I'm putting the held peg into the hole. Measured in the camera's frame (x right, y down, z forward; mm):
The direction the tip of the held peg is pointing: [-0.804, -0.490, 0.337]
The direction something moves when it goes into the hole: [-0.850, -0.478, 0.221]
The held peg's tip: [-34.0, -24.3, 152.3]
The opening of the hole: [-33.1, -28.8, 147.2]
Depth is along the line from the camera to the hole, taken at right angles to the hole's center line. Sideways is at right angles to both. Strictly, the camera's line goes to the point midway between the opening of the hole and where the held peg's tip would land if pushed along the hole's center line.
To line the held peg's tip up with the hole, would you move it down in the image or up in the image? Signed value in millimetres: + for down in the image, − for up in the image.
-5
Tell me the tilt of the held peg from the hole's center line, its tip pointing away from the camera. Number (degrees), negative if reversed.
7.0
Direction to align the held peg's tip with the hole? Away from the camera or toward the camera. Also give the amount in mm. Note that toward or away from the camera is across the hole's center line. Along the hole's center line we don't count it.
5 mm toward
